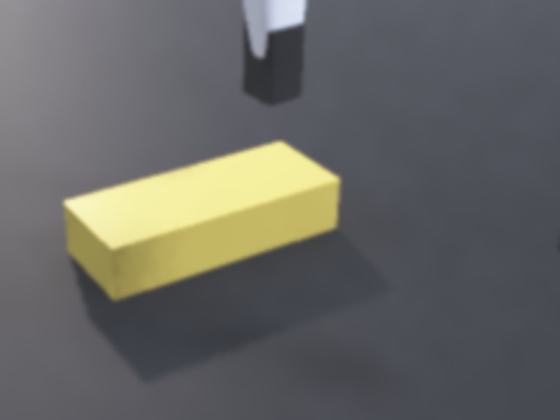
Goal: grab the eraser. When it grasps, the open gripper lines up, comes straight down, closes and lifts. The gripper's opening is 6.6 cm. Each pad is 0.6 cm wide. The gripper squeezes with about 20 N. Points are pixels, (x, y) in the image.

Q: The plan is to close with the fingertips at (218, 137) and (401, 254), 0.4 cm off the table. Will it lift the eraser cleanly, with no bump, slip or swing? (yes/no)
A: yes
